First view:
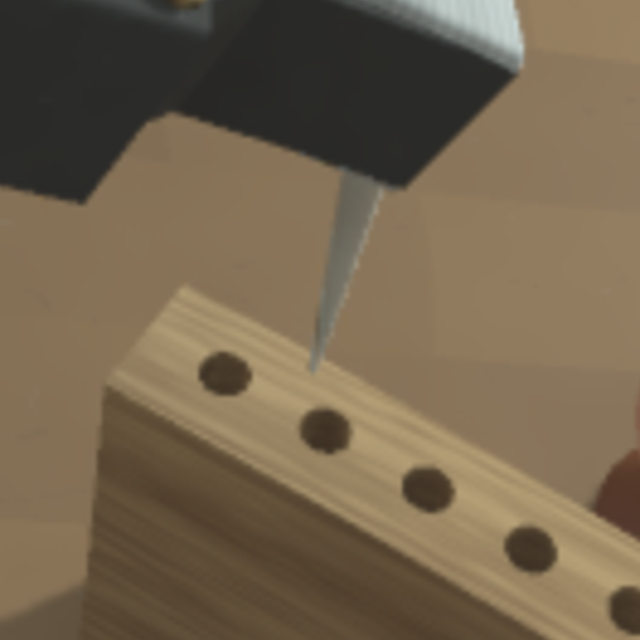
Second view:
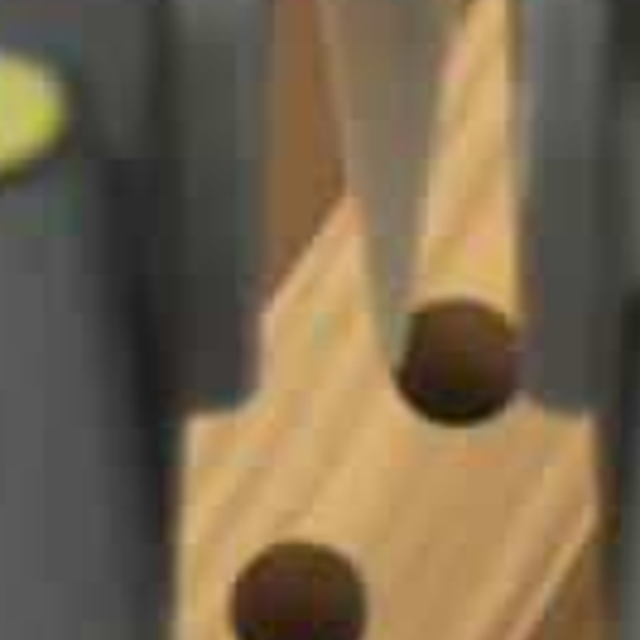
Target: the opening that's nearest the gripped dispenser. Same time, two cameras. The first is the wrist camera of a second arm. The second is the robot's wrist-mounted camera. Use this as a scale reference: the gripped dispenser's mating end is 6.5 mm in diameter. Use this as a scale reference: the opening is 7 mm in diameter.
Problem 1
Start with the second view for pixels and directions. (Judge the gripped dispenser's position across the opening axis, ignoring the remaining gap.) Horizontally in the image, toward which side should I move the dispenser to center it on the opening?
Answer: The right.

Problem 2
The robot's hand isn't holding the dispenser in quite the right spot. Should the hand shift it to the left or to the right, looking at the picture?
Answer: It should shift it to the right.

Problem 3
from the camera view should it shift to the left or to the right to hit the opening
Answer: to the right

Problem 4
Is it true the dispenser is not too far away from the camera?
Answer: Yes

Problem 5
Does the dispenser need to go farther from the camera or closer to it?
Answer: Farther from the camera, by 3.0 mm.

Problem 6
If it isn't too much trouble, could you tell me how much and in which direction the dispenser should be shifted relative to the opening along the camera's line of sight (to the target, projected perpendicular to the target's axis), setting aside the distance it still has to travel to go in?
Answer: 3.0 mm away from the camera
